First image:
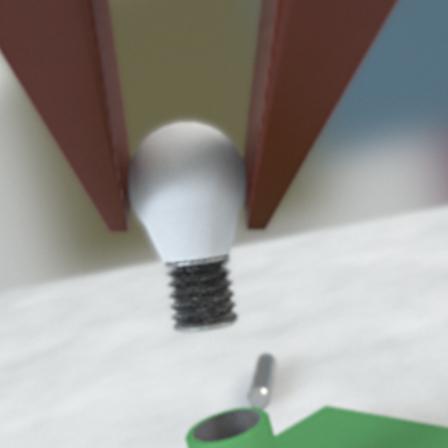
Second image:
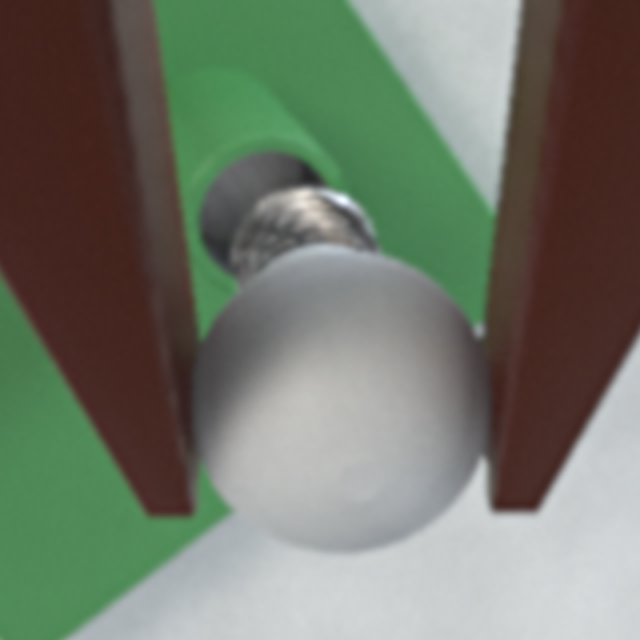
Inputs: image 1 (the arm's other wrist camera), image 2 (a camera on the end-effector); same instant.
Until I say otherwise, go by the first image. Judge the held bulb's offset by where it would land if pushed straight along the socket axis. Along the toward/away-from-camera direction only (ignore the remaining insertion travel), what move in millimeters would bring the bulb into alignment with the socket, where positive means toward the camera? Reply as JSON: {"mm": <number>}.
{"mm": -3.9}
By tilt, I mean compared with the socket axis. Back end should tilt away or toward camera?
toward
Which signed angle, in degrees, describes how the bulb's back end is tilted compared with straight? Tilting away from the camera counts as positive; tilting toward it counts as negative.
+4°
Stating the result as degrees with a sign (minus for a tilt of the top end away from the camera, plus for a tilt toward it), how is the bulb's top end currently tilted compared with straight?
-4°
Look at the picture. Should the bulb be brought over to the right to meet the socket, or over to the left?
left
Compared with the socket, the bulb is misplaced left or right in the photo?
Right
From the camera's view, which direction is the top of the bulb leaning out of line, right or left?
Right
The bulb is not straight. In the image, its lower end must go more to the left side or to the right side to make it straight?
right
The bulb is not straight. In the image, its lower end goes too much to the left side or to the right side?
left
